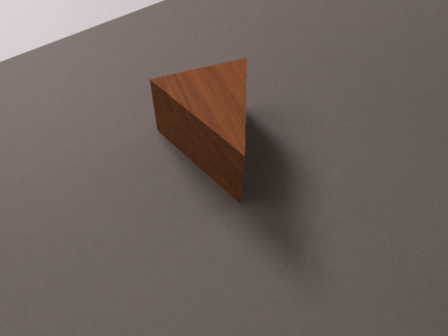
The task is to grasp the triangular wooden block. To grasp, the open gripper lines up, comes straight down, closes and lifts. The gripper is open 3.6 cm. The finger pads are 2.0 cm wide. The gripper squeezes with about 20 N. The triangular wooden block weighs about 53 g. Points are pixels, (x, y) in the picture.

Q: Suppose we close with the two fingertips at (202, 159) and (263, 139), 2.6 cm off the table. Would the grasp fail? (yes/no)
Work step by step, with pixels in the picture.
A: Way in: clear.
The fingers overlap it by 1.7 cm from their tips.
Width at the pads: 2.3 cm
Once gripped, the pads press on it about 25° from head-on.
Weight: about 53 g
Center of mass: (213, 120), 2.7 cm horizontally from the middle of where it's gripped
The pads can hold that.
Answer: no
